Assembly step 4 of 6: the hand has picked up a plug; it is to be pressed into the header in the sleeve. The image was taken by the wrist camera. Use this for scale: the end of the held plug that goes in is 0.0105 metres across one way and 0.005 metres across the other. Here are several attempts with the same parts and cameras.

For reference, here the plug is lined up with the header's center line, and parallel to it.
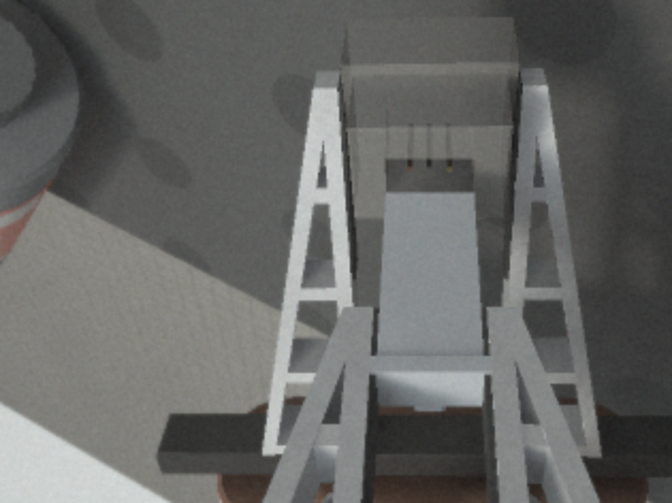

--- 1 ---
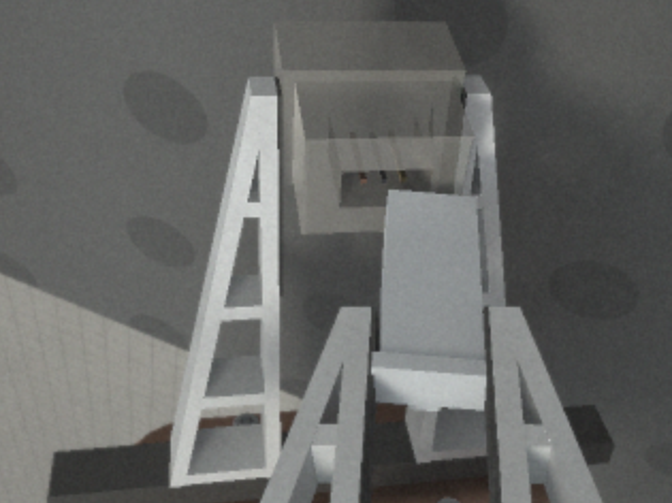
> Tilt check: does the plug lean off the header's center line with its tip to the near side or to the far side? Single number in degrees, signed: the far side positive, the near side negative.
4

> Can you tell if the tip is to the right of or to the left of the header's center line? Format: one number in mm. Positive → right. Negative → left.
4

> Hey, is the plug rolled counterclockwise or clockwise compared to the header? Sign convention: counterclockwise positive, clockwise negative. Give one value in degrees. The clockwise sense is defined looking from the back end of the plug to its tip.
1

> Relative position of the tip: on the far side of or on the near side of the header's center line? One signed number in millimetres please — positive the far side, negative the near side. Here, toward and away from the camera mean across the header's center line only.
3

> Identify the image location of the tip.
[429, 207]

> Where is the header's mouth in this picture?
[386, 188]

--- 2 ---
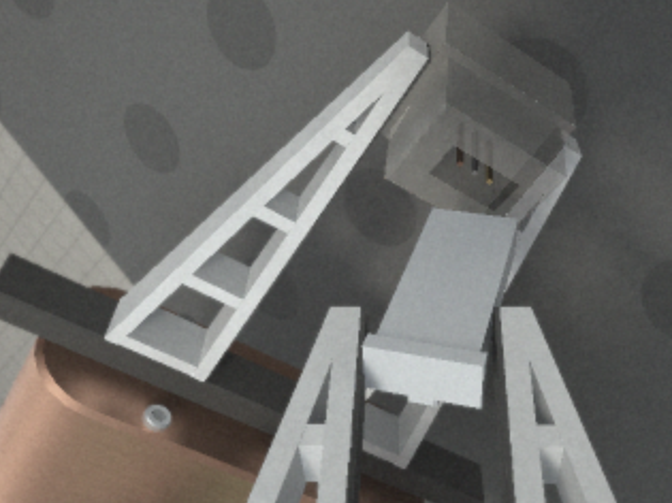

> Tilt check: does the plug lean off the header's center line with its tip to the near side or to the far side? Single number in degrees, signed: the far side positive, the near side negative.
8

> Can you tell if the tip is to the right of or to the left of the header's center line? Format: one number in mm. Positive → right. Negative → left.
0

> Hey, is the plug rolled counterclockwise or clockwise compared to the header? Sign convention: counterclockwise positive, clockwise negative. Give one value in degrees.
35

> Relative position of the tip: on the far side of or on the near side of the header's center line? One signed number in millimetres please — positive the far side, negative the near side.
-2

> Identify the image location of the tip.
[474, 229]

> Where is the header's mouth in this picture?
[474, 179]

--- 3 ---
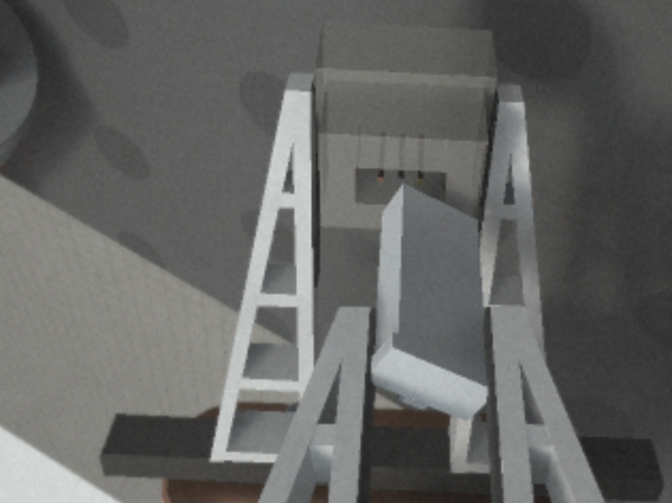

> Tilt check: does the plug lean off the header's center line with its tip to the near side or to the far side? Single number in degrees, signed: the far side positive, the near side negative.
3

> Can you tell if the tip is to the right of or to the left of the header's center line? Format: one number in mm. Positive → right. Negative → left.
4

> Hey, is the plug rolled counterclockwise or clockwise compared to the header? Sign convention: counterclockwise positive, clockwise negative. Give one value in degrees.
-27

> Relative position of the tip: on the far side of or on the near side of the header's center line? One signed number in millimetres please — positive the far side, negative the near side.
2

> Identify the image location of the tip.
[430, 214]

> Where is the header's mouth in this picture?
[400, 188]

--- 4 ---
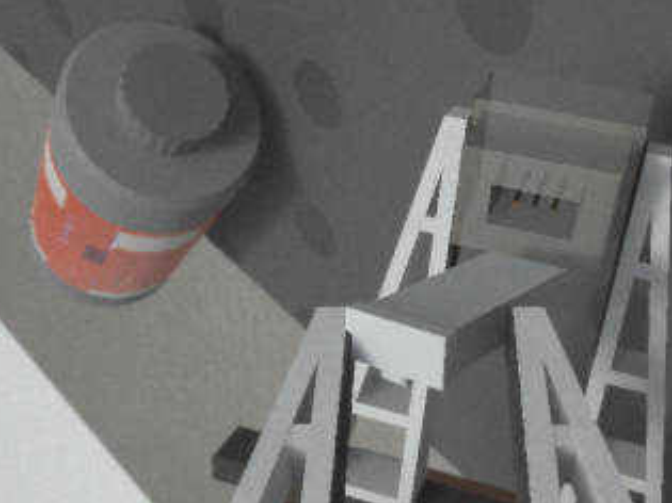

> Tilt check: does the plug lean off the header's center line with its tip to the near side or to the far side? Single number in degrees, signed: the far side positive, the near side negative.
9

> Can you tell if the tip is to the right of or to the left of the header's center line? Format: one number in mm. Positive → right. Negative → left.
2

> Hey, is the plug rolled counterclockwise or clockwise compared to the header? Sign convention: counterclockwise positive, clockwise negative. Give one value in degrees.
8

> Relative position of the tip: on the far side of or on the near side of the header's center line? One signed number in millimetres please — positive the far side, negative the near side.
5

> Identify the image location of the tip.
[526, 279]

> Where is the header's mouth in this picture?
[531, 212]

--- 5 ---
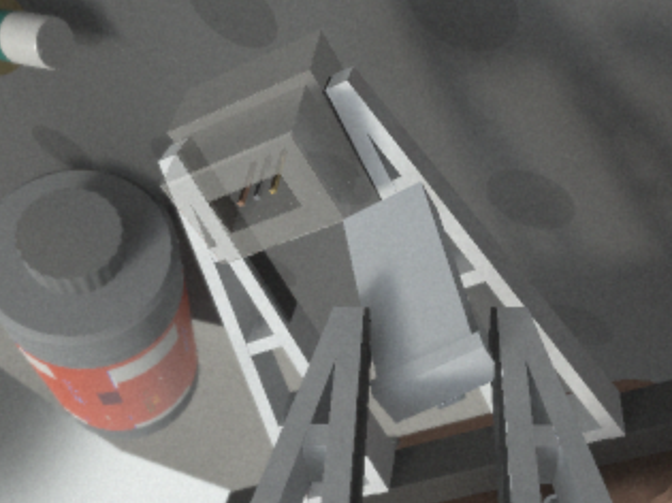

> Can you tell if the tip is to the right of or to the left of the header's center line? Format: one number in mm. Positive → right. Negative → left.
17

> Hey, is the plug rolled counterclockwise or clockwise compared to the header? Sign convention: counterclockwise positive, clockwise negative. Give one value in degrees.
0

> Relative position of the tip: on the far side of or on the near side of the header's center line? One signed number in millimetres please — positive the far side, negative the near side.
-7

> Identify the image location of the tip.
[390, 212]

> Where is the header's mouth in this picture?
[254, 204]

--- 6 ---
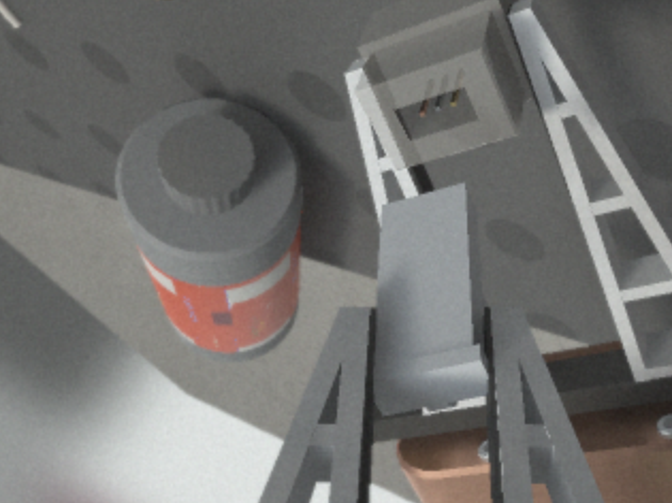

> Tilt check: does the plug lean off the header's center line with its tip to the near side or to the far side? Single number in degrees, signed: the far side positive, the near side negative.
0

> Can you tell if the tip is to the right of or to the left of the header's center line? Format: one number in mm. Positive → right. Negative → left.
2

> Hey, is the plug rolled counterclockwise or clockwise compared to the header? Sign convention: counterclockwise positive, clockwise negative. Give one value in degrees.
-5

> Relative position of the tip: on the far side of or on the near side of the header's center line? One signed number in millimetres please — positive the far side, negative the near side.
-3

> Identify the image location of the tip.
[429, 207]

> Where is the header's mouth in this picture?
[436, 114]

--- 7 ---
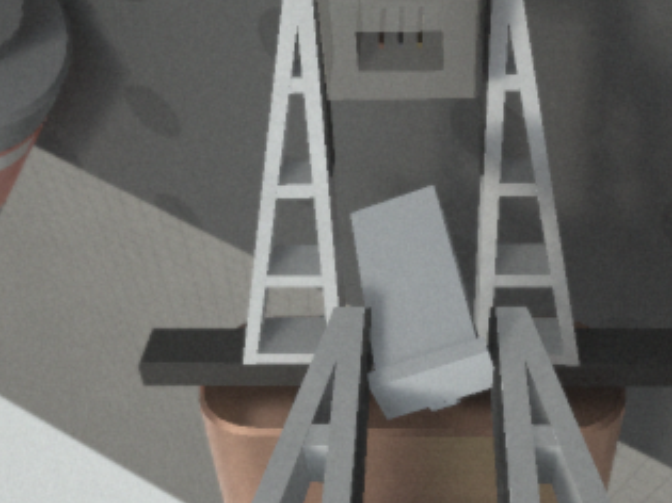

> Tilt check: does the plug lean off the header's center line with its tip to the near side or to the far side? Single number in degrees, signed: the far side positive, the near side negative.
3

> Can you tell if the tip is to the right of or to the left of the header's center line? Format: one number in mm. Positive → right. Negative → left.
0

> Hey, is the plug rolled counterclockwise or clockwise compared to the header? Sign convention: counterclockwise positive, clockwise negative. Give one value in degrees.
16

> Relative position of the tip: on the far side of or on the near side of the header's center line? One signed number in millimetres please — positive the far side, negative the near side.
11

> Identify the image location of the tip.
[397, 212]

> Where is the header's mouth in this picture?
[400, 51]
